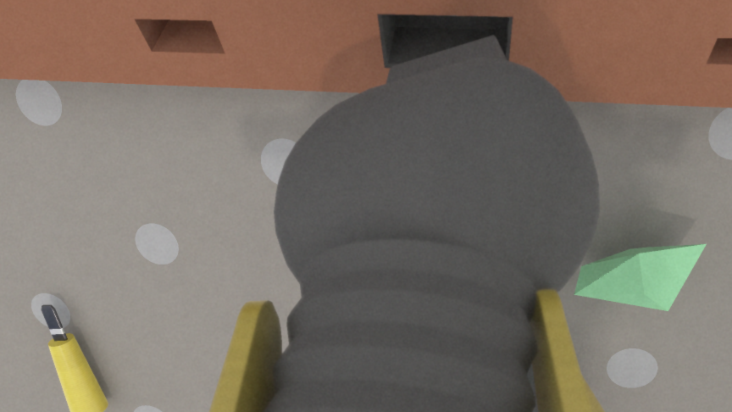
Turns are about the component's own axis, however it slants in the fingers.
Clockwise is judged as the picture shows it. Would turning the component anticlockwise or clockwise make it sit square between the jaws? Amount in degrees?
clockwise, 25 degrees
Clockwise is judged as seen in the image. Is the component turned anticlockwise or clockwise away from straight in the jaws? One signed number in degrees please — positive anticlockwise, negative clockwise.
25
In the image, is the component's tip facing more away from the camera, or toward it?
away
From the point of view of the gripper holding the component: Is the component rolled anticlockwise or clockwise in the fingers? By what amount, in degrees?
anticlockwise, 25 degrees
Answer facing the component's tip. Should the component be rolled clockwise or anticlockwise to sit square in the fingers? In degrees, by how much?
anticlockwise, 25 degrees
